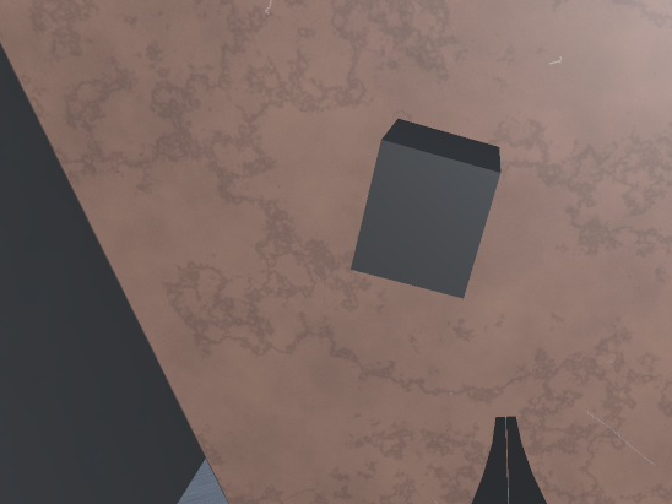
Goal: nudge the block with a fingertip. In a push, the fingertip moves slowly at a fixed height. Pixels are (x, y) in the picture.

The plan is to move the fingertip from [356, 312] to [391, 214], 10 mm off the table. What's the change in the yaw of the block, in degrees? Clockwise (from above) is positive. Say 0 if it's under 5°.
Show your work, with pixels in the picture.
In the picture, it goes mostly up.
The center of mass is at [429, 204]. Projected to the push's height, it's at [432, 194].
The push's line passes left of the center of mass.
Pushing up, left of the center of mass, turns it clockwise.
Answer: 14
